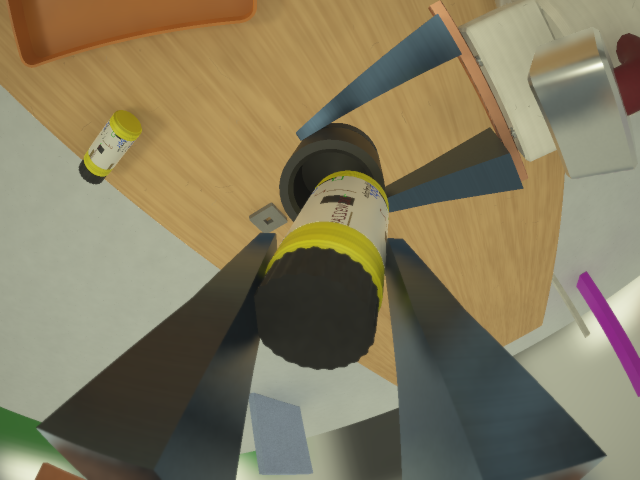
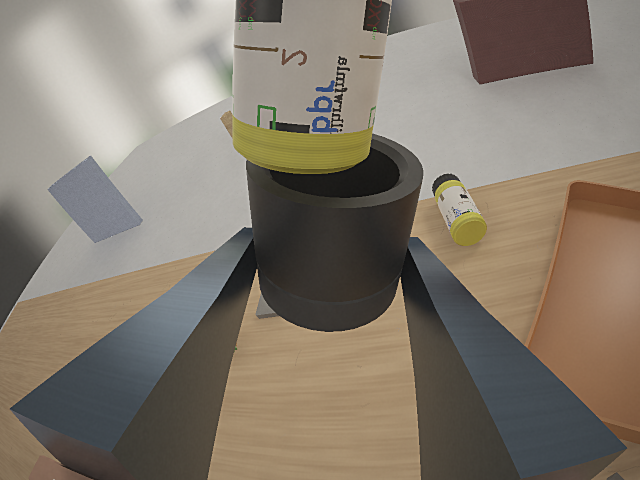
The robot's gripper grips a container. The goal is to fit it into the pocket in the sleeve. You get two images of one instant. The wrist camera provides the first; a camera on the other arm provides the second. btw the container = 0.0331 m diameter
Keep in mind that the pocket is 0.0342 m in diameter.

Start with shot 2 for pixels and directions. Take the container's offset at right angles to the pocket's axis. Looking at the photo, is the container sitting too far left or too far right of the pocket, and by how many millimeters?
Too far left, 8.7 mm

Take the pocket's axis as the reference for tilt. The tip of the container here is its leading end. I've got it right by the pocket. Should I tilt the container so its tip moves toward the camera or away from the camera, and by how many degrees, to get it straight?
Tip away from the camera, 4°

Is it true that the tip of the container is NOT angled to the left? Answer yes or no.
no

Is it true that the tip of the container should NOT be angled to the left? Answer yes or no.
yes

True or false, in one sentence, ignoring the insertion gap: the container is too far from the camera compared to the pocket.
False, it is not too far from the camera.
